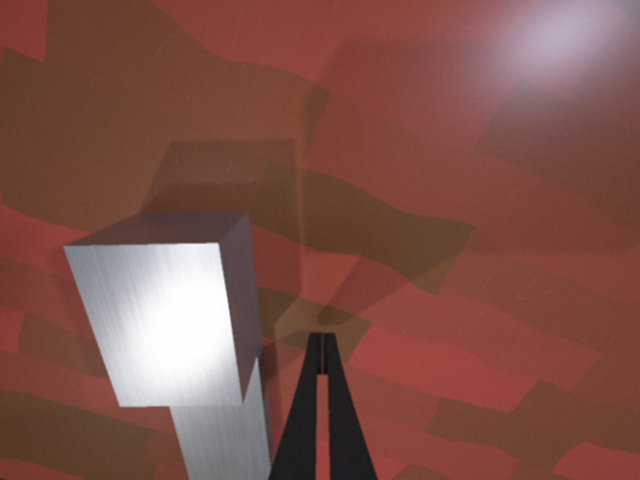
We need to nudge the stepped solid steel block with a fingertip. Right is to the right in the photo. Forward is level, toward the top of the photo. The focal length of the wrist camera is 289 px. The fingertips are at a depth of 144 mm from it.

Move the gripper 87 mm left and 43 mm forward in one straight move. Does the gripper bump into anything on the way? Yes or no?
Yes

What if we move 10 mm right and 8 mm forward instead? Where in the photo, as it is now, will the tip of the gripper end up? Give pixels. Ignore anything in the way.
[341, 322]

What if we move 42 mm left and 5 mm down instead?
[241, 329]

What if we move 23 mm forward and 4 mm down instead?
[322, 291]

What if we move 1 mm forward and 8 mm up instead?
[322, 344]
